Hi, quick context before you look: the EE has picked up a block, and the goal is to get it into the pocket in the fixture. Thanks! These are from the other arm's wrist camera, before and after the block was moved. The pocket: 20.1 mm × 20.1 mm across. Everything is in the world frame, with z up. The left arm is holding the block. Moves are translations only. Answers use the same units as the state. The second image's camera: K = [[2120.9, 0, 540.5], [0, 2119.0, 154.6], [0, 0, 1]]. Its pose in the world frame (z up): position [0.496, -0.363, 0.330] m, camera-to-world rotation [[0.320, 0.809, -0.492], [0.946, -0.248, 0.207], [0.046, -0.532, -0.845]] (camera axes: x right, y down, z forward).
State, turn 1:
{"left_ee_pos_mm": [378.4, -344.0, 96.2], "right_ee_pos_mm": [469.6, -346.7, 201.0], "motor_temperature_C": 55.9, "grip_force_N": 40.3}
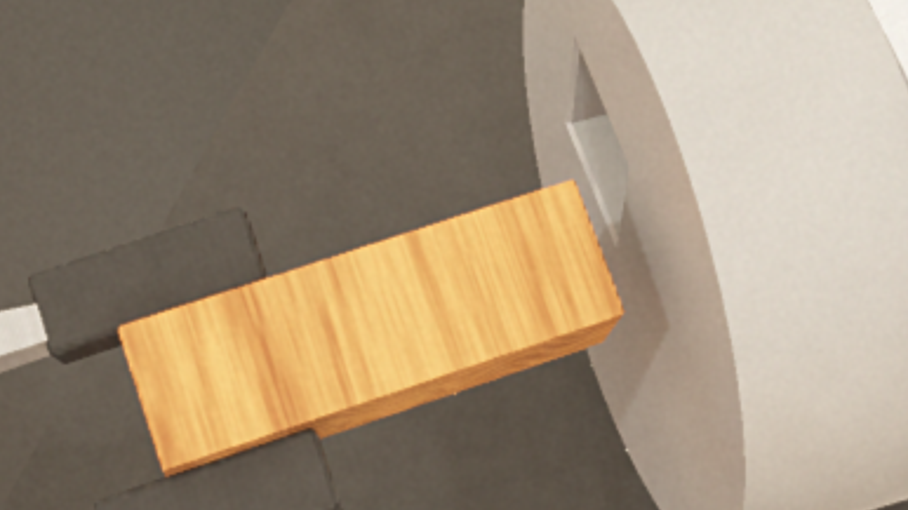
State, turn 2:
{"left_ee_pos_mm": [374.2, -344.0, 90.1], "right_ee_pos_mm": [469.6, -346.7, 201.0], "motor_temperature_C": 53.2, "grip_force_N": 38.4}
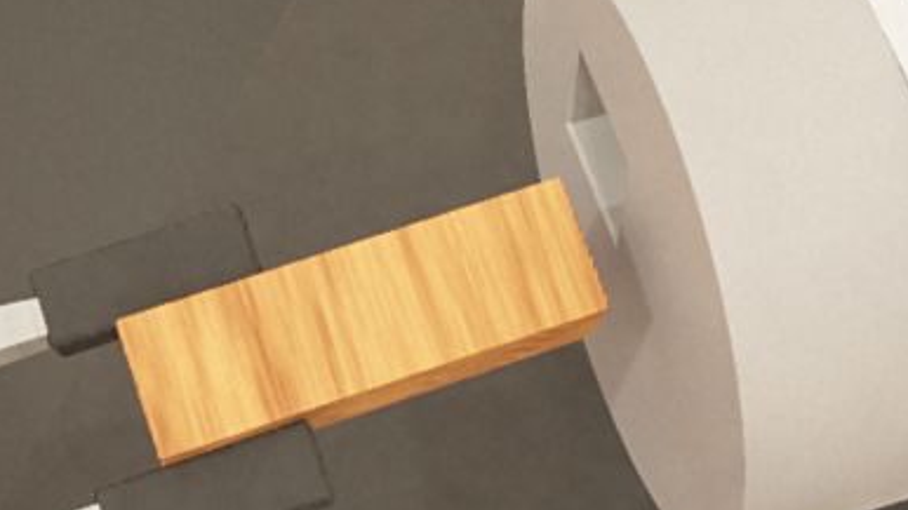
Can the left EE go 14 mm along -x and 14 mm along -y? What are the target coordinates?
[360.2, -358.0, 90.1]
